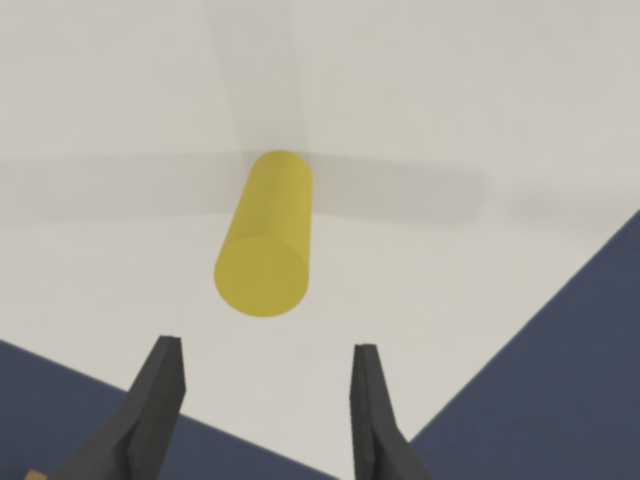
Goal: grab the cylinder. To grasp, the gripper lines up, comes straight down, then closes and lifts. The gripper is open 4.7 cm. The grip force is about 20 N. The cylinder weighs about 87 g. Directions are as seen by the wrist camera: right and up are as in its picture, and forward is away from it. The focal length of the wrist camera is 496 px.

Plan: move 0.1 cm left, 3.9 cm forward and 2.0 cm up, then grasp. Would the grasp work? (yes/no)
no

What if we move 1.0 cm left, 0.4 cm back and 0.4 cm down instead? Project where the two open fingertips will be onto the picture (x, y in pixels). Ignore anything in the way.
(142, 384) and (315, 390)

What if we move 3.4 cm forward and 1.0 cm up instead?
(210, 312) and (345, 317)

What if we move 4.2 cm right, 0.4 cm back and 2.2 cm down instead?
(334, 448) and (505, 454)

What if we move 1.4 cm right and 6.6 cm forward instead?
(261, 324) and (374, 328)

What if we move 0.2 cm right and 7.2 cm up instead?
(190, 105) and (357, 114)

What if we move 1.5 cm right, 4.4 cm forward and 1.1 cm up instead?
(258, 303) and (384, 308)

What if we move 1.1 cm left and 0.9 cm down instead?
(144, 396) and (311, 403)
